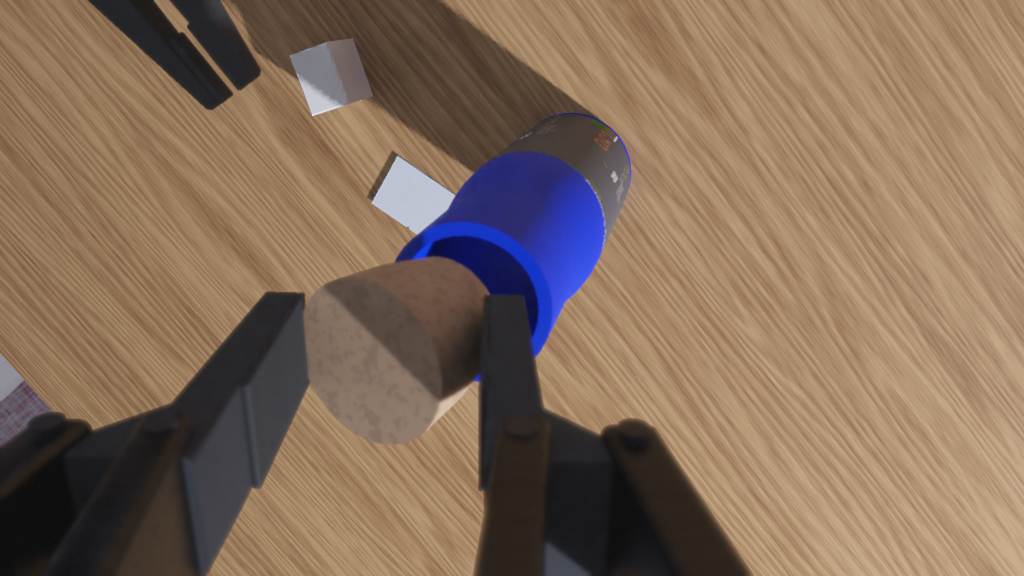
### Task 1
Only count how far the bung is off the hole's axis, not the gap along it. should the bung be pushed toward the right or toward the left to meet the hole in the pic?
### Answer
toward the right
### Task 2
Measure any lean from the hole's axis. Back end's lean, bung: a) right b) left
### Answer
b
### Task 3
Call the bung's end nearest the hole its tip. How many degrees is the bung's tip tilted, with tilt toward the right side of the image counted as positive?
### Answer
15.1°
